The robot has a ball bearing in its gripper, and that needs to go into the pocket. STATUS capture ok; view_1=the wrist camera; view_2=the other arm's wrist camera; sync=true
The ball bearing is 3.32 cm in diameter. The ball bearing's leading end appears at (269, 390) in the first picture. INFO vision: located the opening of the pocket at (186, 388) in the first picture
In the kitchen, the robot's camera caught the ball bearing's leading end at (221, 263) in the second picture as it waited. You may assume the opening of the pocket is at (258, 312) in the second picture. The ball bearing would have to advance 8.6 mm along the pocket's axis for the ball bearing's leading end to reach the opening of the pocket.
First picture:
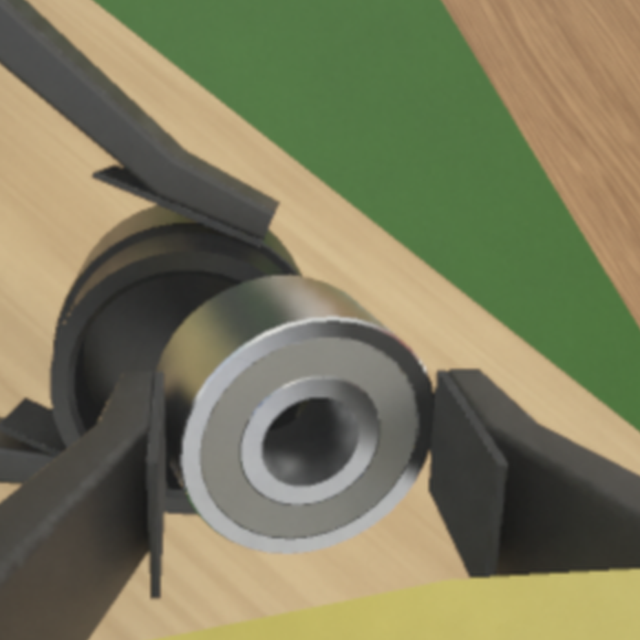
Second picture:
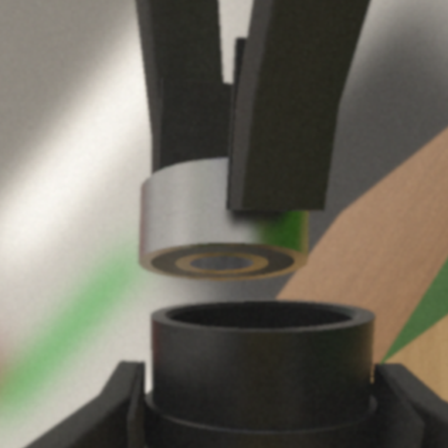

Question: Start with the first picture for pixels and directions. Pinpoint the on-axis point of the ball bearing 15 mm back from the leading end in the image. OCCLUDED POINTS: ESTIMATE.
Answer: (309, 441)

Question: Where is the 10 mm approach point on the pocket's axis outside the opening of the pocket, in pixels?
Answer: (185, 410)

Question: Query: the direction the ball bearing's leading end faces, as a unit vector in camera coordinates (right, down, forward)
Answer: [-0.14, -0.41, 0.90]

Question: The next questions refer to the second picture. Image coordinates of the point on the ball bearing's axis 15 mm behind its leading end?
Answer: (222, 190)

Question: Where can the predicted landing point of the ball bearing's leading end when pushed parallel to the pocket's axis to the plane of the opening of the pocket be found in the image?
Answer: (220, 306)

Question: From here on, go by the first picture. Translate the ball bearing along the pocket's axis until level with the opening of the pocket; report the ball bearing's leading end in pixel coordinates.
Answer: (265, 372)

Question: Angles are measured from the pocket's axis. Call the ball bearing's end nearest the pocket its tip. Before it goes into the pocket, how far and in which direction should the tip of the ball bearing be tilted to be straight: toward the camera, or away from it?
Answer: 9.8° away from the camera

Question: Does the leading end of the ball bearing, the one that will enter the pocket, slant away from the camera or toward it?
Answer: toward

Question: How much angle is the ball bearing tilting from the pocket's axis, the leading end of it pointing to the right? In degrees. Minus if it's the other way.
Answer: -14.4

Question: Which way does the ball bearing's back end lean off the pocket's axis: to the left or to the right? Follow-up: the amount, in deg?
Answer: right, 14.4 degrees

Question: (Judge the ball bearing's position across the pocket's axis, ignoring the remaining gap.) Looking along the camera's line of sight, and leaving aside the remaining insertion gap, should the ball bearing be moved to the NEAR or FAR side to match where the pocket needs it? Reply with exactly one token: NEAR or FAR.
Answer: FAR

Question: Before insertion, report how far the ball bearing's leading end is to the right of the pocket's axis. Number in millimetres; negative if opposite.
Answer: 11.5

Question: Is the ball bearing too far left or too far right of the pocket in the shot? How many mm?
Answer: Right, 11.5 mm
